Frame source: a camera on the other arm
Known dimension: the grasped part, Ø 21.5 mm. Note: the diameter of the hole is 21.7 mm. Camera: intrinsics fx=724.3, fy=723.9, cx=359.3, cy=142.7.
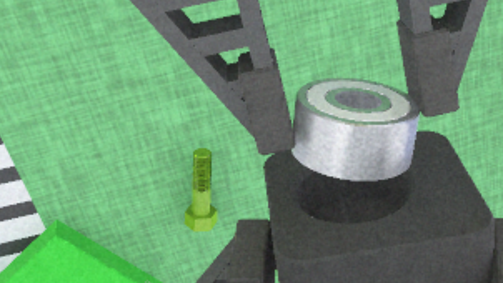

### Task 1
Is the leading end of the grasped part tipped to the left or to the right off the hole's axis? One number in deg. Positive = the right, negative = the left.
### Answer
-10.7
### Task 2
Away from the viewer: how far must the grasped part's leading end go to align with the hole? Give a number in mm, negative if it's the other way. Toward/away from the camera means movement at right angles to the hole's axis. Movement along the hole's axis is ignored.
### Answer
4.2
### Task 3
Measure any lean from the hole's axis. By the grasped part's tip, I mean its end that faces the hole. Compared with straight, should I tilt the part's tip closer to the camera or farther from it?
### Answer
Farther from the camera.
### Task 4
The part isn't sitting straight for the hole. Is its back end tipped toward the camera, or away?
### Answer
Away
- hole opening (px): (353,186)
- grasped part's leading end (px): (351,151)
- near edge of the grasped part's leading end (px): (354,180)
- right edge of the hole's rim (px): (410,182)
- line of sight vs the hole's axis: 56.7°
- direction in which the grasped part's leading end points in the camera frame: [-0.12, 0.90, 0.42]
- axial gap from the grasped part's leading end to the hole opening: 10.2 mm
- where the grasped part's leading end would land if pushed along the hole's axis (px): (355,198)
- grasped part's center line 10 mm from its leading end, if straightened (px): (347,101)
